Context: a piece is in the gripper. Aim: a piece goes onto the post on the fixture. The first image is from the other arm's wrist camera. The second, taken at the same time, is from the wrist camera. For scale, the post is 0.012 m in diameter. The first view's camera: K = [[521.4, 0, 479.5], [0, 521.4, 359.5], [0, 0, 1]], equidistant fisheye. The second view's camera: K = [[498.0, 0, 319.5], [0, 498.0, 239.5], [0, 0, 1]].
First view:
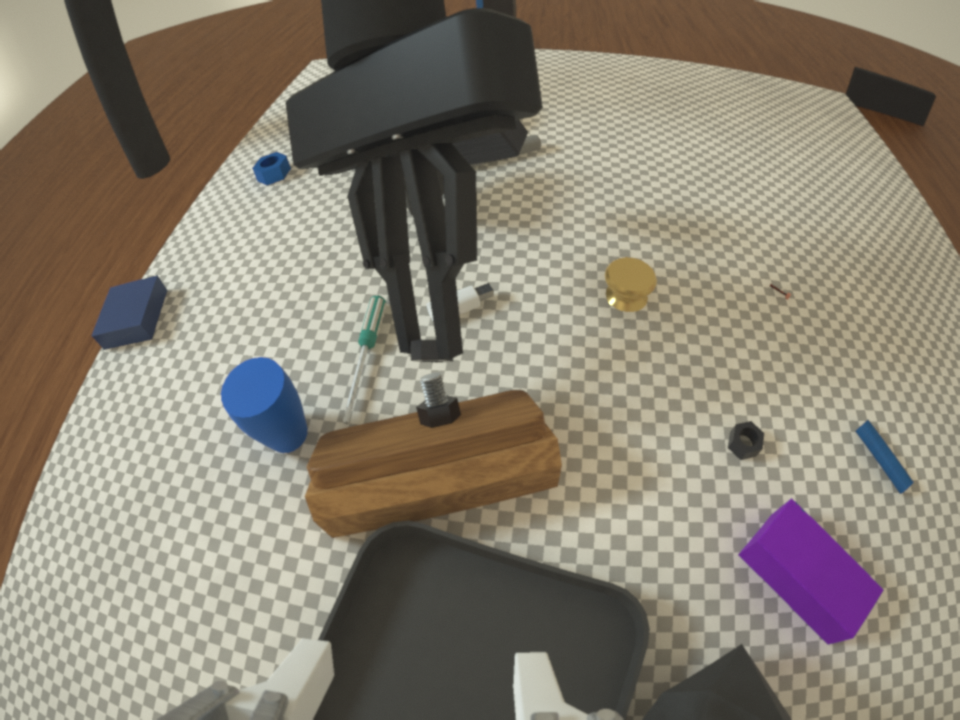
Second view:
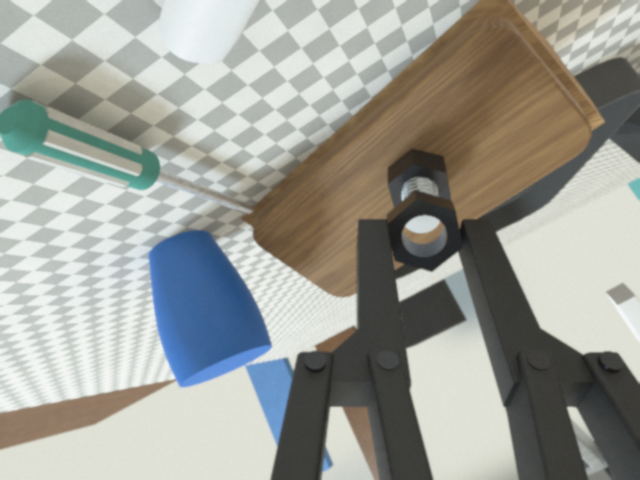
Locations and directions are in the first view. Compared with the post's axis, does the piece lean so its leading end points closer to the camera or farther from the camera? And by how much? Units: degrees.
17° closer
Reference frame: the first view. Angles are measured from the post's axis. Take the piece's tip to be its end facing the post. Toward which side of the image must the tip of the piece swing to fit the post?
Right
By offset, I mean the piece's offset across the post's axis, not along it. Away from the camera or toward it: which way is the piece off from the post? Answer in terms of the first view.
away
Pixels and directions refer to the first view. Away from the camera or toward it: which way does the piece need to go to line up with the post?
toward
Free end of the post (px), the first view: [430, 375]
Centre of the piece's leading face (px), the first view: [431, 361]
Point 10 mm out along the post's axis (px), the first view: [426, 357]
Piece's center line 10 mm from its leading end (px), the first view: [432, 342]
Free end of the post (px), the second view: [421, 219]
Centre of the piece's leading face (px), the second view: [422, 224]
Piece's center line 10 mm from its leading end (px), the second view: [424, 236]
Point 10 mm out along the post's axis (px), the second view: [423, 241]
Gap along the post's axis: 7 mm
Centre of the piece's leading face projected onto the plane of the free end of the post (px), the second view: [421, 210]
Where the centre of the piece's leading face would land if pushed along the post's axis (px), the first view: [434, 373]
